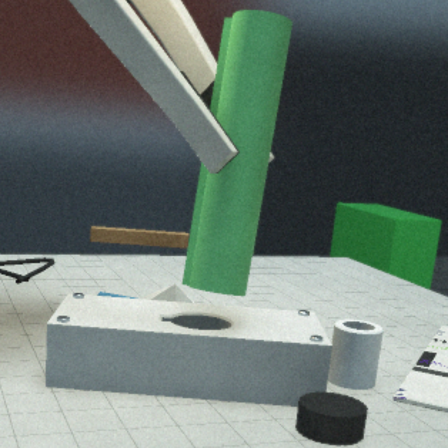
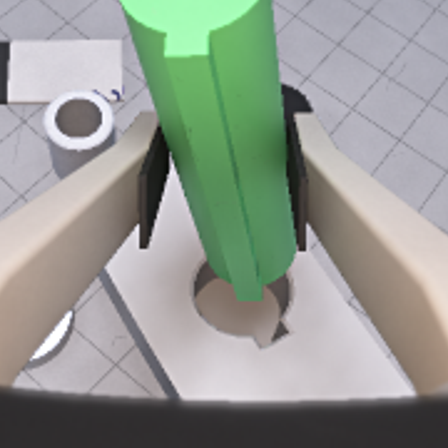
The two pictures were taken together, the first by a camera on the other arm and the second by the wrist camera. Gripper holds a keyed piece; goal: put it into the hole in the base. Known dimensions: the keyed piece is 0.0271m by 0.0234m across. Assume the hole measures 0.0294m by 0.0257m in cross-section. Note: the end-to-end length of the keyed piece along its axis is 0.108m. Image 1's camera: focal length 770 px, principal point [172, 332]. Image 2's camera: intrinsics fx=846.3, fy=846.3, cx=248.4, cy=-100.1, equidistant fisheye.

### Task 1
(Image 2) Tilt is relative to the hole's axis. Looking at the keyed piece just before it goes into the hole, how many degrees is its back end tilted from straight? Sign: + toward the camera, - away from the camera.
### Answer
+3°

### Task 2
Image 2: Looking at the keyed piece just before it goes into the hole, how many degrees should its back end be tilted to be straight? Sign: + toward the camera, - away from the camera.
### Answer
-3°

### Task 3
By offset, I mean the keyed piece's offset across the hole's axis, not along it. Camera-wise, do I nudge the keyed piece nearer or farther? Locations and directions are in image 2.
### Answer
nearer

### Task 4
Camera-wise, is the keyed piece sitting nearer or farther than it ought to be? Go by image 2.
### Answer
farther

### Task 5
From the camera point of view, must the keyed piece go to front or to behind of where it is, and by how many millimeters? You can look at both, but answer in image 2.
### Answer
To front, 7.0 mm

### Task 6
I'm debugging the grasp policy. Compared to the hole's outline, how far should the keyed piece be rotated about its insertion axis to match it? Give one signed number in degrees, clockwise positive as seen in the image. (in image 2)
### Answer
-32°

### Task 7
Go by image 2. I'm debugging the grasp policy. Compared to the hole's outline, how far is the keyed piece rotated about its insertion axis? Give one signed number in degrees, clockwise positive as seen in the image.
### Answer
32°

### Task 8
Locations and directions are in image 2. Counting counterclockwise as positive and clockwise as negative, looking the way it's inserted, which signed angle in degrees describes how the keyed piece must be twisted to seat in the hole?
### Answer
32°

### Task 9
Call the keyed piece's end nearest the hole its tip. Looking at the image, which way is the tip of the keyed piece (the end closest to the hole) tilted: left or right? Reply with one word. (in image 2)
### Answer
right

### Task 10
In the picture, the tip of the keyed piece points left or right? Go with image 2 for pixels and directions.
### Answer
right

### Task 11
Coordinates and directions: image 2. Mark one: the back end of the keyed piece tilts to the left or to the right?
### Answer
left
